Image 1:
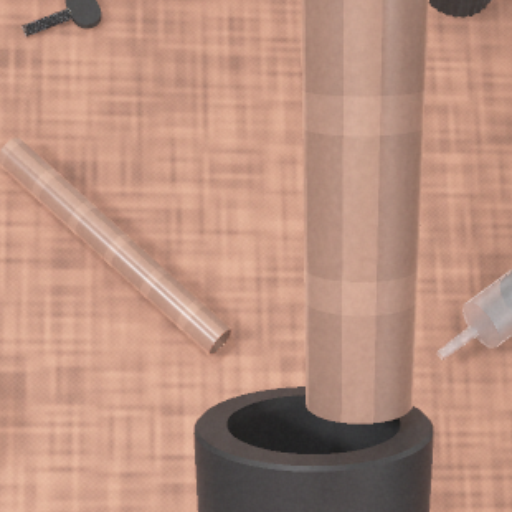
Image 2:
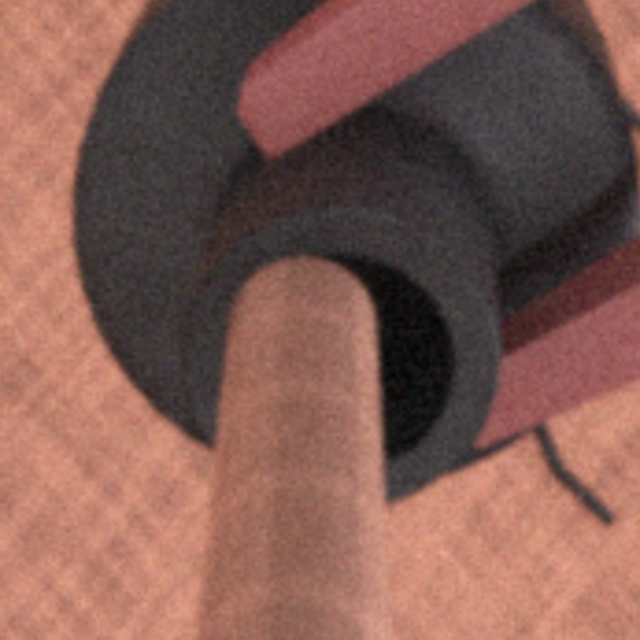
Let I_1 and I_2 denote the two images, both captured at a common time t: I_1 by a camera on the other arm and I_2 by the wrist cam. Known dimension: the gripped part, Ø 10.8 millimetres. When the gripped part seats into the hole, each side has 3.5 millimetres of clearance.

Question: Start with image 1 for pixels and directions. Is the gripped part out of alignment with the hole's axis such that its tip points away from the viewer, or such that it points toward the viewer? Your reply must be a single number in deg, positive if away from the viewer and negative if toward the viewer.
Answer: 3
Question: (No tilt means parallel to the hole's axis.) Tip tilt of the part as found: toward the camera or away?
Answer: As found, the tip is tilted 3° away from the camera.
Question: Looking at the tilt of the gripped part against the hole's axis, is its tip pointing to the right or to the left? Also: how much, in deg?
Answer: 0 degrees
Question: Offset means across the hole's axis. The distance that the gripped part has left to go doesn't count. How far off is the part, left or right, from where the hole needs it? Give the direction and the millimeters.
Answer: 4.6 mm right
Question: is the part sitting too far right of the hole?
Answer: yes
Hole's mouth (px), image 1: [313, 422]
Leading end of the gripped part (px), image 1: [359, 403]
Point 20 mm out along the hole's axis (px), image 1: [313, 219]
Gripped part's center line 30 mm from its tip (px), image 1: [363, 80]
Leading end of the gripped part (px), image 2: [302, 327]
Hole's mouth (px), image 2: [338, 366]
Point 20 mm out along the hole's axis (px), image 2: [328, 468]
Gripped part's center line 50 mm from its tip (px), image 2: [293, 611]
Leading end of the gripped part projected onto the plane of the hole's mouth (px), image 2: [303, 319]
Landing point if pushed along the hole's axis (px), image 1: [358, 421]
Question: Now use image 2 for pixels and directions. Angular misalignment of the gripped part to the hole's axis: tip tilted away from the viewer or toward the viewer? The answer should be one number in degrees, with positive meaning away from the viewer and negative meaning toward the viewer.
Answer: 1
